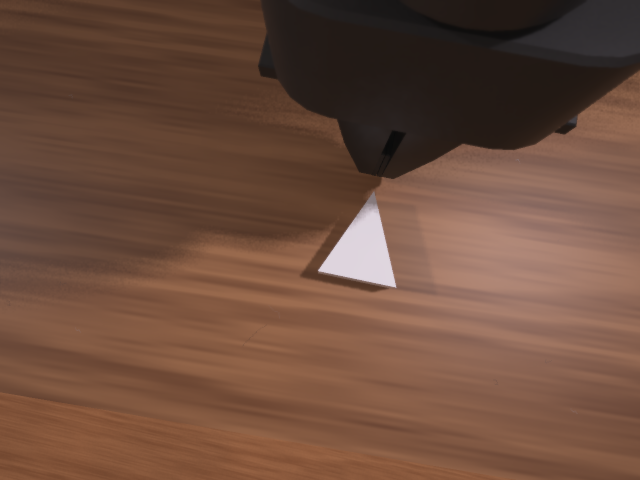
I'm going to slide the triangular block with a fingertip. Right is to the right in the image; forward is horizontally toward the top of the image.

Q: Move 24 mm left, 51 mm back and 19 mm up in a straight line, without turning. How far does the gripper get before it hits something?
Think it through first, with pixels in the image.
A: Path of the gripper's tip: (379, 160) to (332, 260)
Height above the table: 8 mm to 26 mm
After 10 mm, a finger hits the triangular block at (374, 191).
Answer: About 10 mm
